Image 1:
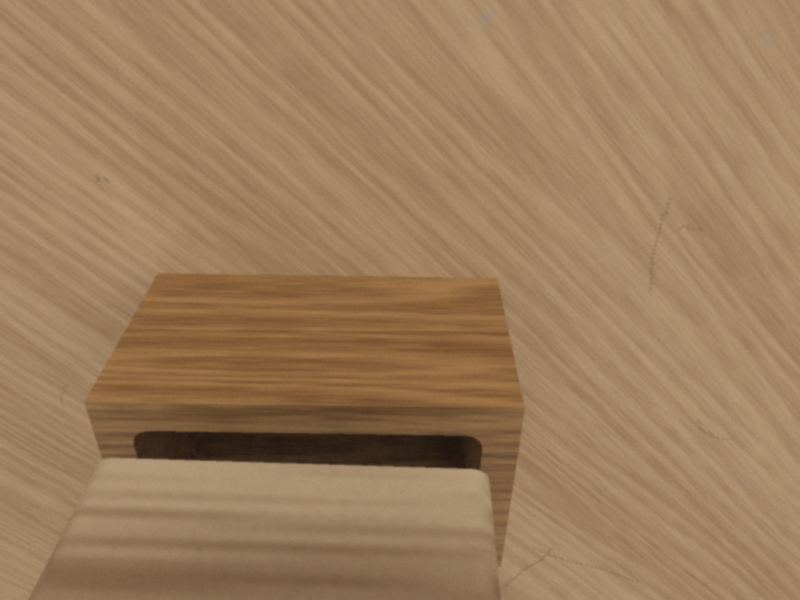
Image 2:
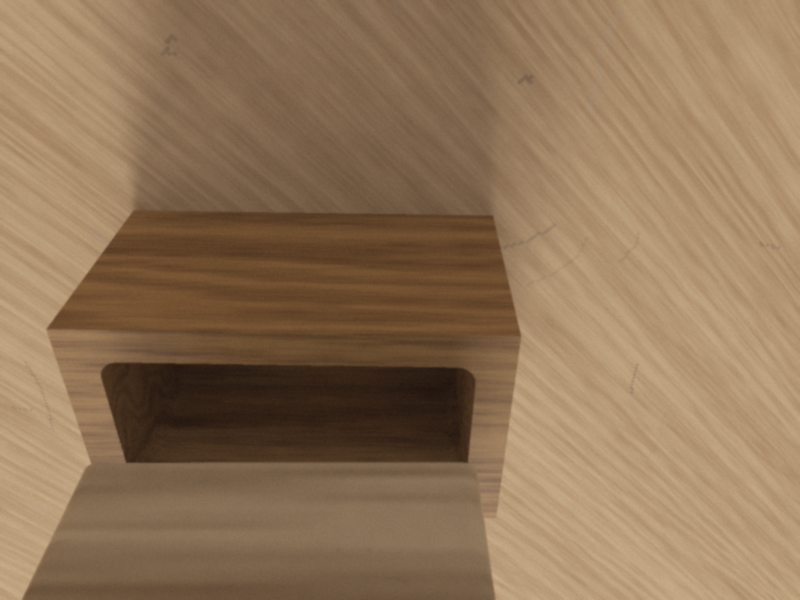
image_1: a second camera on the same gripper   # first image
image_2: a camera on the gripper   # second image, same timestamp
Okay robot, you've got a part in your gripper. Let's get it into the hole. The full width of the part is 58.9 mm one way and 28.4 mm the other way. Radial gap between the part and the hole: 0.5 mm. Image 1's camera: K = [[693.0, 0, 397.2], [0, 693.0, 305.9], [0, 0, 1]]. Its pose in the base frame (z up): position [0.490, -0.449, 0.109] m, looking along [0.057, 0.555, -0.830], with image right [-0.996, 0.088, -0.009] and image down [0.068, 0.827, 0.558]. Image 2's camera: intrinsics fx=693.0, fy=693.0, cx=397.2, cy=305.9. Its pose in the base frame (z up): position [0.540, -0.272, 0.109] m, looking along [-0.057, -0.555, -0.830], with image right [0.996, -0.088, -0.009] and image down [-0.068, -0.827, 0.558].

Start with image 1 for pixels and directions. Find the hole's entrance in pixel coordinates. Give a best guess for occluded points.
(311, 492)

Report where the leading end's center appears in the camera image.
(297, 525)

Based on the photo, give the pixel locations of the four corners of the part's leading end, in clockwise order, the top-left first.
(93, 456), (490, 469), (476, 585), (132, 573)

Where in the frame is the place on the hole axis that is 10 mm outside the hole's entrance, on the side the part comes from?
(305, 538)

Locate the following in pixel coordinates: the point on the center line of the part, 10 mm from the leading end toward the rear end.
(287, 581)

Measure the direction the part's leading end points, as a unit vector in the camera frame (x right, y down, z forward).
[0.03, -0.56, 0.83]

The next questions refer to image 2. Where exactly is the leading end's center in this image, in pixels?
(287, 525)

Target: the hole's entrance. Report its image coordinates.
(293, 433)

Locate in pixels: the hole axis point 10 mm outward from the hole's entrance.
(285, 478)

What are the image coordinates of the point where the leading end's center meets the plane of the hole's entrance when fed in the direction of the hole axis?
(298, 463)

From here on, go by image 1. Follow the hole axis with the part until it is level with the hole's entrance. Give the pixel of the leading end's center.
(307, 463)

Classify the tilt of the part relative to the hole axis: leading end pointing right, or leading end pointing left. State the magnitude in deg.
1° right

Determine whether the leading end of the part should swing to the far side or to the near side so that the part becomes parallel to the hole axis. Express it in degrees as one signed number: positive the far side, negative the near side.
0

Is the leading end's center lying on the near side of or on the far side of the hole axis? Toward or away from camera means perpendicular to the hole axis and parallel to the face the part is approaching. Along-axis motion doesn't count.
Near side

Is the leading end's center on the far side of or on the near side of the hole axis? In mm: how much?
7.2 mm to the near side

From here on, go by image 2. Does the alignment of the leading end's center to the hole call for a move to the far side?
No

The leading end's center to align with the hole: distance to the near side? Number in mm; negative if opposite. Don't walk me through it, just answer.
7.2

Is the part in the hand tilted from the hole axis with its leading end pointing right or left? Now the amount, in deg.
1° left
